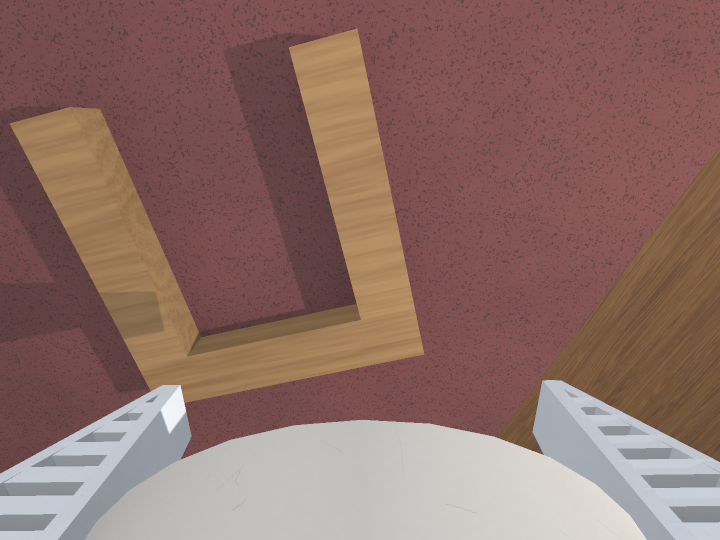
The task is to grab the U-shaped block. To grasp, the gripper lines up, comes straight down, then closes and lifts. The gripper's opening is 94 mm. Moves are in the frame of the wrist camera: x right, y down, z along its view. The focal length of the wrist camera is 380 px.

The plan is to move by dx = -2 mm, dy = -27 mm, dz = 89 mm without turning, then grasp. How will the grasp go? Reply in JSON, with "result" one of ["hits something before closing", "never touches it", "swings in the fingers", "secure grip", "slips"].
{"result": "secure grip"}

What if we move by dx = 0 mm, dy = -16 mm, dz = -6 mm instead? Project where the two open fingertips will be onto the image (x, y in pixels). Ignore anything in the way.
(175, 357) and (548, 352)

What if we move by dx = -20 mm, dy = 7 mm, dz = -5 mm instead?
(101, 446) and (469, 441)

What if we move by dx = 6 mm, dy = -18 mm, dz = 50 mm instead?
(258, 318) and (493, 315)

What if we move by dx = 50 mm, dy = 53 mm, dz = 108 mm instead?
(366, 434) and (536, 432)
